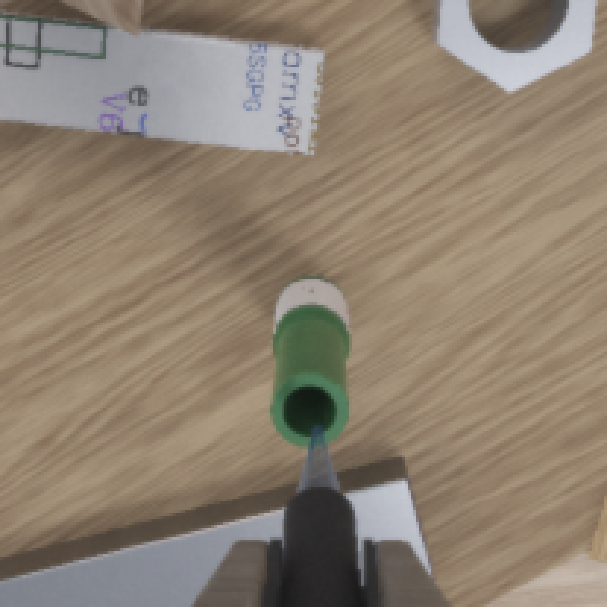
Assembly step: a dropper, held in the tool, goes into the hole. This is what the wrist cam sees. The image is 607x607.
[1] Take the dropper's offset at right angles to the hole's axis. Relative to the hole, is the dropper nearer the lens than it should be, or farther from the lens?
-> Farther
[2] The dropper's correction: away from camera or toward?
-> Toward the camera.
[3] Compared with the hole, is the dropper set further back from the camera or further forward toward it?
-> Further back
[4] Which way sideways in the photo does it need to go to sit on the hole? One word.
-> left
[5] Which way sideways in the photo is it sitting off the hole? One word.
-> right
